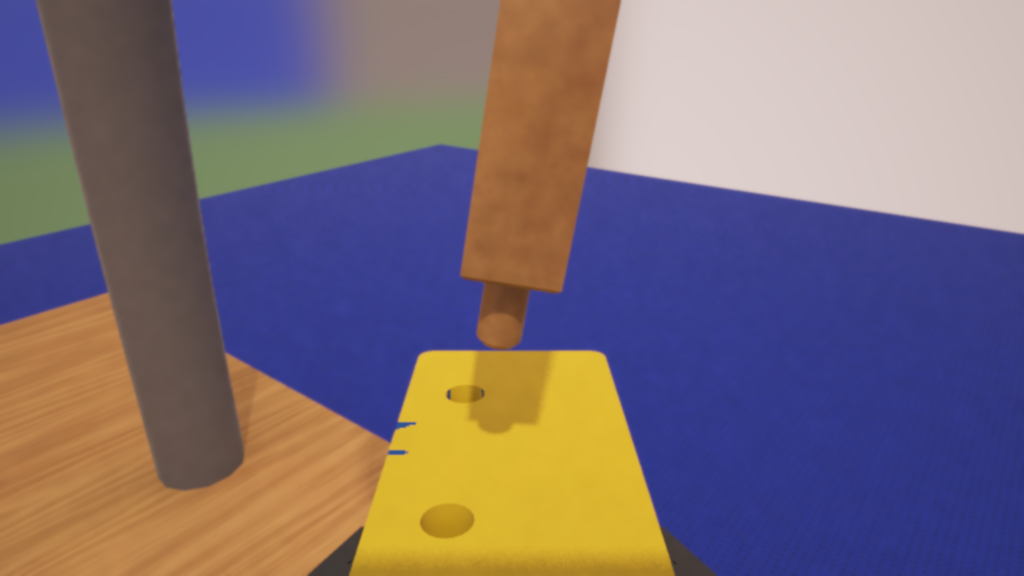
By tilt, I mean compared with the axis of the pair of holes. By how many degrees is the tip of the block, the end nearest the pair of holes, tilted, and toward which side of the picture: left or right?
9° to the left

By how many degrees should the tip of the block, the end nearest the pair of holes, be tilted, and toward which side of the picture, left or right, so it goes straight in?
9° to the right

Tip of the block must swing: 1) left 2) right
2

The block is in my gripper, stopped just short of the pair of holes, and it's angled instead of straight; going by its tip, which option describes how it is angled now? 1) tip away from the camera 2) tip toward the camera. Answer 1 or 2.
1

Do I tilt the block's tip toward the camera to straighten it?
Yes.

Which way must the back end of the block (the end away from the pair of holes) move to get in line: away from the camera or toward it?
Away from the camera

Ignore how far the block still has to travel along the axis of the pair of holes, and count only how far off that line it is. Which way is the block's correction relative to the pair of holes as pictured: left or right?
Left

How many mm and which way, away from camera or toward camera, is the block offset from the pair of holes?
2.9 mm away from the camera.

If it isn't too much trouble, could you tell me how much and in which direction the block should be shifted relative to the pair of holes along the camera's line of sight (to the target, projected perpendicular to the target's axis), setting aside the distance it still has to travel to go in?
2.9 mm toward the camera

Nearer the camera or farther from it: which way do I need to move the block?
Nearer the camera.
